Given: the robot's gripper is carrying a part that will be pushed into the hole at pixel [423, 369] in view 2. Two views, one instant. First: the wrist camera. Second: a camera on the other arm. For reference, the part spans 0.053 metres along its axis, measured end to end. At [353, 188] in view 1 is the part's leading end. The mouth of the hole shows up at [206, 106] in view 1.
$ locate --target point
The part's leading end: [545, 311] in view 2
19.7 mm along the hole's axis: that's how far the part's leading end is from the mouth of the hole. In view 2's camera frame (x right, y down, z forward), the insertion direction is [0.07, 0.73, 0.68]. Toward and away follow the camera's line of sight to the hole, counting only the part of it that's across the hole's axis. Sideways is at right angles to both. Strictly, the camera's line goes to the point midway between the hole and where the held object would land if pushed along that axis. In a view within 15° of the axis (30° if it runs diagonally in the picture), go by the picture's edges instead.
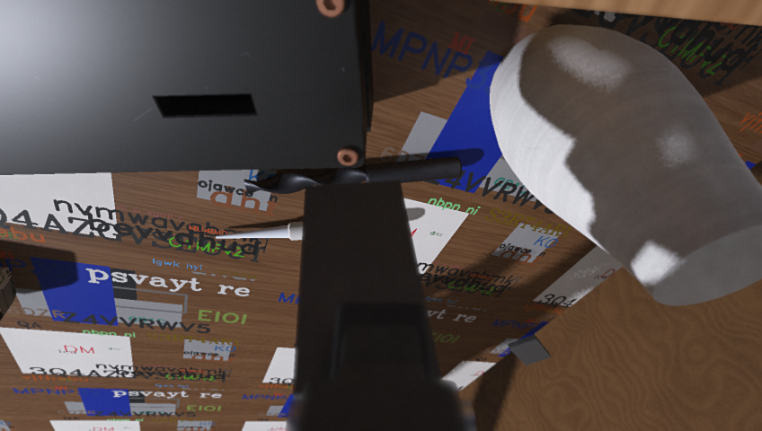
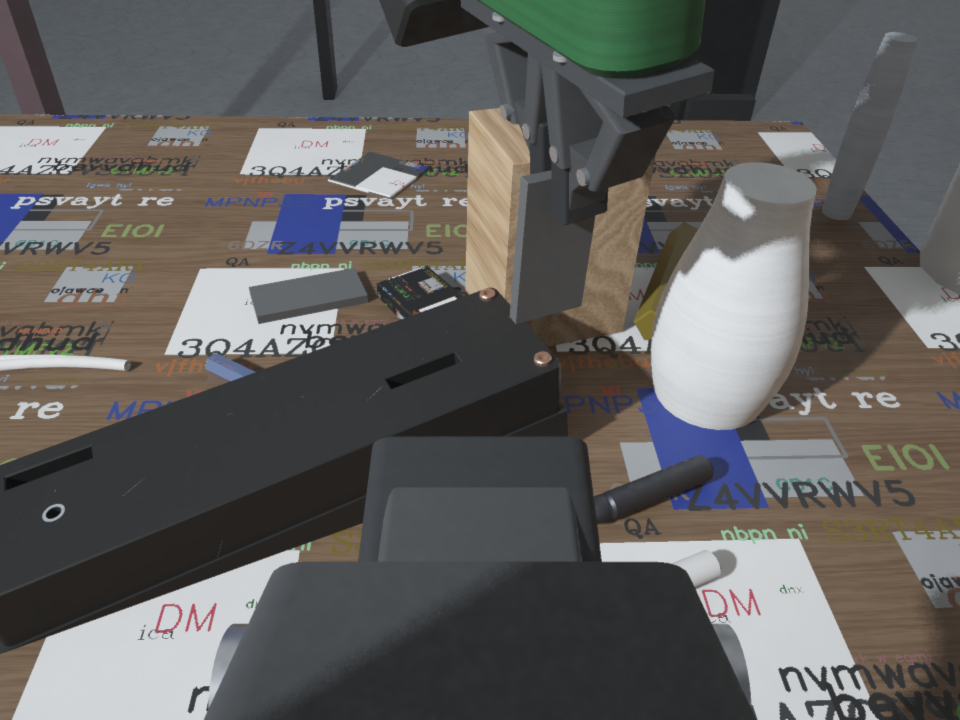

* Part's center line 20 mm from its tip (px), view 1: [357, 245]
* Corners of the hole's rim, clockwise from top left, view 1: [154, 97], [250, 94], [256, 114], [164, 116]
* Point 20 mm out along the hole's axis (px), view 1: [178, 145]
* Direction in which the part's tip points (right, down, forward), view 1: [-0.10, -0.72, 0.68]
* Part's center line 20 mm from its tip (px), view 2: [551, 263]
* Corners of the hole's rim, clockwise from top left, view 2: [385, 378], [454, 351], [461, 361], [391, 388]
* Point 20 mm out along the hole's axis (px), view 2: [416, 327]
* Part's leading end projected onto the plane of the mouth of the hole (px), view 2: [546, 353]
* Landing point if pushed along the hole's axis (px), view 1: [356, 148]

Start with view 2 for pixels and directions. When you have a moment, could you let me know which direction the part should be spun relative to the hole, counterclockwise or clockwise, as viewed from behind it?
Counterclockwise

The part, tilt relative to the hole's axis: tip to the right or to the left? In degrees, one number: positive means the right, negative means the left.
-6.1

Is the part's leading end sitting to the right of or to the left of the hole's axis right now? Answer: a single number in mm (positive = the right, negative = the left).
45

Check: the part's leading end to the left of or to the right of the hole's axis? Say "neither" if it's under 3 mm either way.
Right

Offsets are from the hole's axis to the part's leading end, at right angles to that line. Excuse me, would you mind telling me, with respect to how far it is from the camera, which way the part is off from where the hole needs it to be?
Too far from the camera
